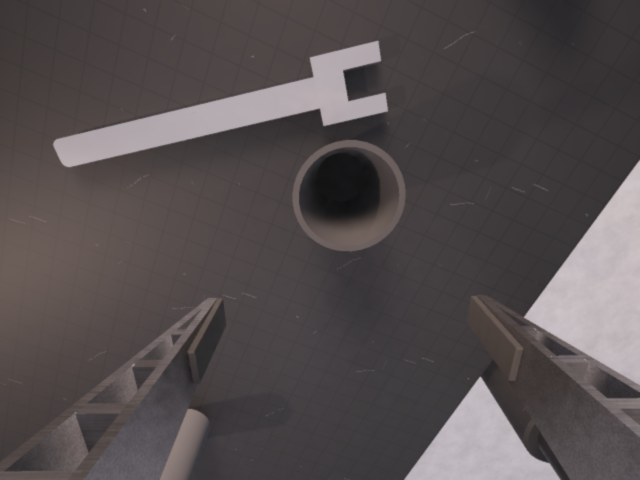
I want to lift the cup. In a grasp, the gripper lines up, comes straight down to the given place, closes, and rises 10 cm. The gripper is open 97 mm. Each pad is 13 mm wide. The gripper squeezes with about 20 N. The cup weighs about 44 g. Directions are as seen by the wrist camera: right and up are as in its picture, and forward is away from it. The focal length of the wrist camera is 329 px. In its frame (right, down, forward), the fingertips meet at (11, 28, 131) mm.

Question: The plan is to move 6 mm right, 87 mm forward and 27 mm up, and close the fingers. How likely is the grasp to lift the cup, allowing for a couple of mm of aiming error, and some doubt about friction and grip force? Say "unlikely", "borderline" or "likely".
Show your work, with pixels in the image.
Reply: Open fingertips: (272, 242) and (418, 241)
Their height above the table: 53 mm
Way in: clear.
The fingers overlap it by 24 mm from their tips.
They meet a corner or a slope.
That's too steep for friction to hold.
Answer: unlikely

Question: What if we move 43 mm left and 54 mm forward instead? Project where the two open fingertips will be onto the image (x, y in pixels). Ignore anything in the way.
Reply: (177, 290) and (349, 289)

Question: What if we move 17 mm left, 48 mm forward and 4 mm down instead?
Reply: (218, 300) and (396, 298)

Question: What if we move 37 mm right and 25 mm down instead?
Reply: (317, 374) and (560, 372)

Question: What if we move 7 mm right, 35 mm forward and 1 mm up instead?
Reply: (259, 294) and (452, 292)

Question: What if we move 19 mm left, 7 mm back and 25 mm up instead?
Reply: (169, 249) and (425, 246)

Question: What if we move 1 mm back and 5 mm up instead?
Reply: (224, 299) and (469, 296)

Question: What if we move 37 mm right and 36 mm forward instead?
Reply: (318, 296) and (509, 294)
